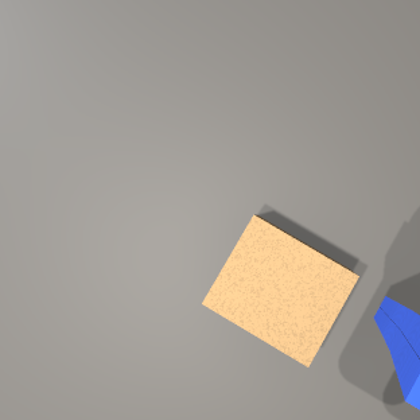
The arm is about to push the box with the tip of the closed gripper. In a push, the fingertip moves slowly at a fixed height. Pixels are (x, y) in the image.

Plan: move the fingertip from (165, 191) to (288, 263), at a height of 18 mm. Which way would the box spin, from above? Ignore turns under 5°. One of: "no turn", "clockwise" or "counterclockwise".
clockwise
